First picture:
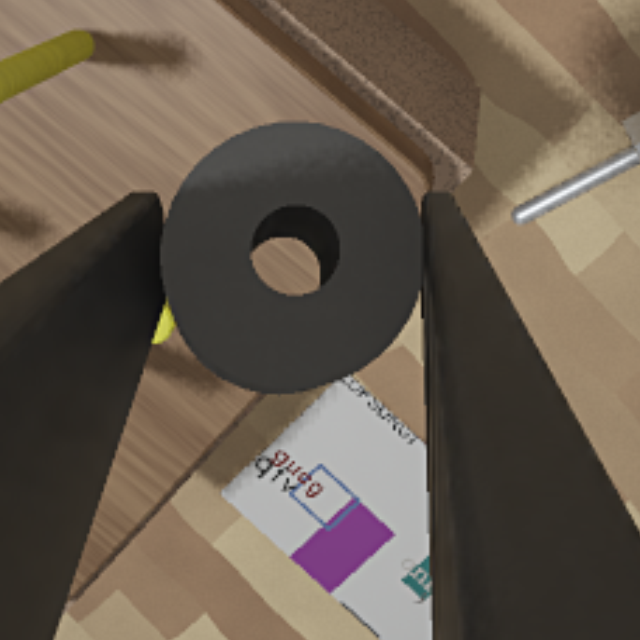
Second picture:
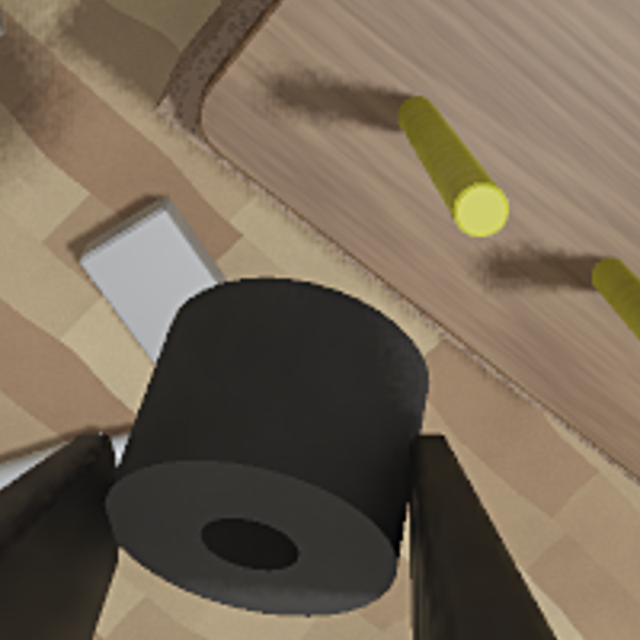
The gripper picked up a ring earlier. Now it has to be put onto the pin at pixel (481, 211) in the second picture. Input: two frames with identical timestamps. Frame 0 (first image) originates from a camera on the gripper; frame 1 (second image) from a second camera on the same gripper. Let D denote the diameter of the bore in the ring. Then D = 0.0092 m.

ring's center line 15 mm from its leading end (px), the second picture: [264, 489]
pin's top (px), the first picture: [150, 323]
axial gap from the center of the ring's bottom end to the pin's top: 11 mm
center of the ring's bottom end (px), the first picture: [282, 275]
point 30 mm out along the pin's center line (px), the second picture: [542, 301]
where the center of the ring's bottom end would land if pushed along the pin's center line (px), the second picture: [295, 324]
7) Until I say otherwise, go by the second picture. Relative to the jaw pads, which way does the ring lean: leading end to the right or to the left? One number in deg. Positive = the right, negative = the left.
10
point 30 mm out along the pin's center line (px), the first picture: [58, 447]
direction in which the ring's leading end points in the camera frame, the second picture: [0.17, -0.71, 0.68]
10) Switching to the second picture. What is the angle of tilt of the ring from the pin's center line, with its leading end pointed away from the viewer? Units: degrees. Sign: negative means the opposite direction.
-26
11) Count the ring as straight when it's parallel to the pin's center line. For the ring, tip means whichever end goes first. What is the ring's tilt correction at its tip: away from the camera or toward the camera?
The tip needs 26° away from the camera.
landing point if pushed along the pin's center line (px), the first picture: [300, 240]
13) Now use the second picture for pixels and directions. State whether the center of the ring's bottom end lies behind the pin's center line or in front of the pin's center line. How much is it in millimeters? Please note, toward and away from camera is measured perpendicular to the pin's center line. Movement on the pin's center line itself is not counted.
6 mm behind
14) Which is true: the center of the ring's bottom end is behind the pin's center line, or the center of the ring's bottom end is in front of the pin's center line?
behind
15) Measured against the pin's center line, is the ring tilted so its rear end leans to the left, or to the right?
left
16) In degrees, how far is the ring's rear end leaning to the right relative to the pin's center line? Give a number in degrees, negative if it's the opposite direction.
-23
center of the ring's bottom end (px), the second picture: [298, 363]
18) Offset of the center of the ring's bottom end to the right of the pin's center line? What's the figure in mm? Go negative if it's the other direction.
-24
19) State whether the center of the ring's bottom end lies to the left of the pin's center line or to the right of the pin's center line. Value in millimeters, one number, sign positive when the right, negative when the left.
-24
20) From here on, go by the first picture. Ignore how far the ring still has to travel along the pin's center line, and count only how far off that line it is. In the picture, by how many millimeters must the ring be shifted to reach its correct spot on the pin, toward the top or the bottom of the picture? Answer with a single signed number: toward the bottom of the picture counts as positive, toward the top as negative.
+13 mm
